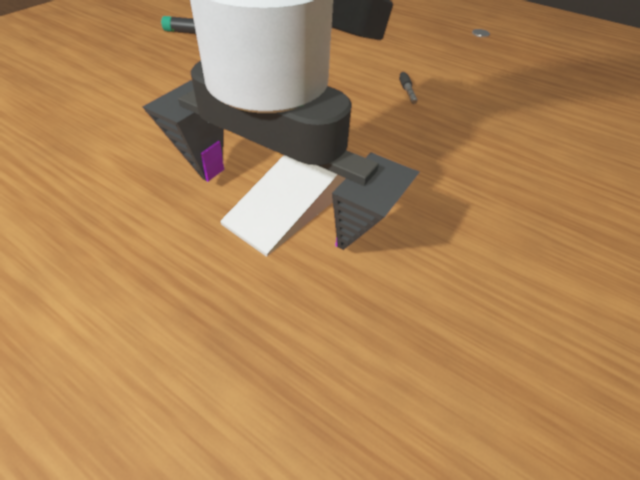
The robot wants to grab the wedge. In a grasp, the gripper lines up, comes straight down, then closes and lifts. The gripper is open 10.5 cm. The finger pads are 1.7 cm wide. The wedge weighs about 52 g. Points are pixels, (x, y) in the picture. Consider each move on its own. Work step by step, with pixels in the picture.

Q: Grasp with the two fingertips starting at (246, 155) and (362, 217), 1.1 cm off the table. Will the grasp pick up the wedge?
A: Way in: clear.
The fingers overlap it by 1.2 cm from their tips.
Width at the pads: 4.3 cm
Once gripped, the pads press on it head-on.
Weight: about 52 g
Center of mass: (298, 187), 0.3 cm horizontally from the middle of where it's gripped
The pads can hold that.
Answer: Yes.

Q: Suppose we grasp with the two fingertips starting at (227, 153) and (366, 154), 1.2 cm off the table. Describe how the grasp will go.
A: Way in: clear.
The fingers overlap it by 1.6 cm from their tips.
They meet a corner or a slope.
That's too steep for friction to hold.
Answer: It slips out as the fingers close.

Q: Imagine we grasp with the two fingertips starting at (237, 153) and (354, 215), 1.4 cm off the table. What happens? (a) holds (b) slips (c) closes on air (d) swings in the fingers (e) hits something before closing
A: Way in: clear.
The fingers overlap it by 0.7 cm from their tips.
Width at the pads: 4.3 cm
Once gripped, the pads press on it head-on.
Weight: about 52 g
Center of mass: (298, 187), 0.2 cm horizontally from the middle of where it's gripped
The pads can hold that.
Answer: a

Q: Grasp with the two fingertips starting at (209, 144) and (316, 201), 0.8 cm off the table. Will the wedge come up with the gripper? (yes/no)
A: Way in: a finger hits the wedge at (329, 182).
Answer: no

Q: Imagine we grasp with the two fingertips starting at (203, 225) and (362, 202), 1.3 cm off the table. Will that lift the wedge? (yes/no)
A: Way in: clear.
The fingers overlap it by 0.5 cm from their tips.
They meet a corner or a slope.
That's too steep for friction to hold.
Answer: no
